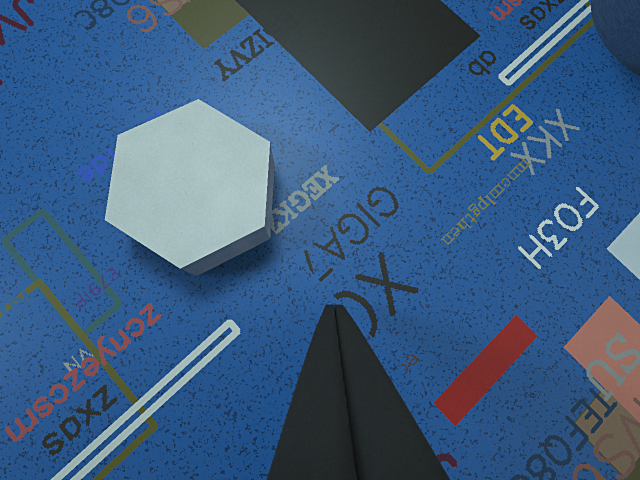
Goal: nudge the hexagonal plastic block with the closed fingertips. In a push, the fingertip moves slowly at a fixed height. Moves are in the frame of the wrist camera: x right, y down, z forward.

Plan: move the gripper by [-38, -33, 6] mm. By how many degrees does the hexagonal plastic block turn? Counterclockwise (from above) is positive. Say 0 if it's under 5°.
0

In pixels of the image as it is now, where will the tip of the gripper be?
[236, 221]
